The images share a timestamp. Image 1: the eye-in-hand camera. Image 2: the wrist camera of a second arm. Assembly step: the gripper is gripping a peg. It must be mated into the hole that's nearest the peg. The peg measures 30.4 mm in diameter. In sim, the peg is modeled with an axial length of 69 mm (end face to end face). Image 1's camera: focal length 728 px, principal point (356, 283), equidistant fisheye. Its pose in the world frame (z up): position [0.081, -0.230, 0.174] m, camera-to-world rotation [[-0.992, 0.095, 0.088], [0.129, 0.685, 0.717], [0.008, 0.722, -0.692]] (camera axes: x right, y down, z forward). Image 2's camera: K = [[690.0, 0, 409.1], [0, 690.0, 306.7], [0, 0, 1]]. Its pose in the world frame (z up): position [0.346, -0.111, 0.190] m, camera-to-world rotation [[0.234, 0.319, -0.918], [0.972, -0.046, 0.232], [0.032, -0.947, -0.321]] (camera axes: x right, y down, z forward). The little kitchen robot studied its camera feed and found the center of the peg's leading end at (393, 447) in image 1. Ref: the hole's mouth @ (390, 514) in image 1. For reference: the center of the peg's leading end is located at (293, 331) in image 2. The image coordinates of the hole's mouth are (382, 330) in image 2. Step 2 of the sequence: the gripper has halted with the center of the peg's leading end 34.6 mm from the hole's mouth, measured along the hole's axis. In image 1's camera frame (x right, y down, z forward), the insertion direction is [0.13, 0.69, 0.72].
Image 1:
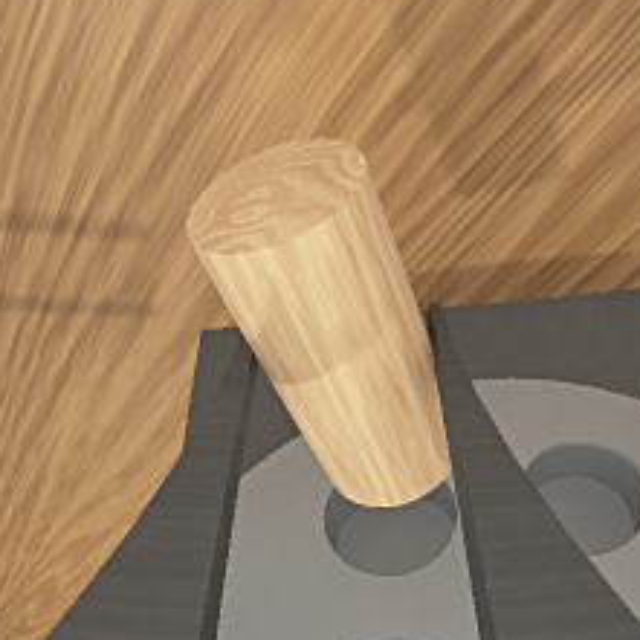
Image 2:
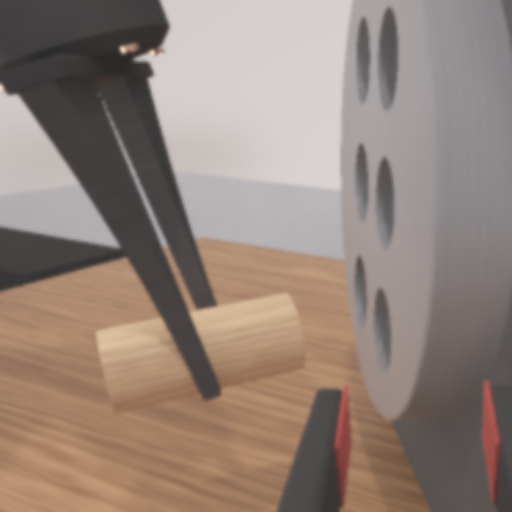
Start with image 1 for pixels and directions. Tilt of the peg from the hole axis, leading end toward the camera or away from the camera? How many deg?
7.5° toward
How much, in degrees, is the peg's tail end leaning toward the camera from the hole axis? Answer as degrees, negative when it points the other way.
-7.5
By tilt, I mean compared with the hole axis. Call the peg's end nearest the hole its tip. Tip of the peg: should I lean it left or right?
Left.
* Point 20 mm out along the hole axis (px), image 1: (382, 478)
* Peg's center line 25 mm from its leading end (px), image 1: (358, 373)
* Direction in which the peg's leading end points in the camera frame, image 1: [0.31, 0.73, 0.61]
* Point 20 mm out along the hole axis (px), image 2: (332, 333)
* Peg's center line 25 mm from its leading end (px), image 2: (229, 345)
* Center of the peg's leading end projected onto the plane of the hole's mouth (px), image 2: (380, 326)
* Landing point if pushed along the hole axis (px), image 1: (404, 514)
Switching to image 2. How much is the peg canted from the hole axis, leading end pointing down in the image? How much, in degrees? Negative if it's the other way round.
-9.4
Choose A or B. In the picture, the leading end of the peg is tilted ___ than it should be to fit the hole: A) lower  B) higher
B
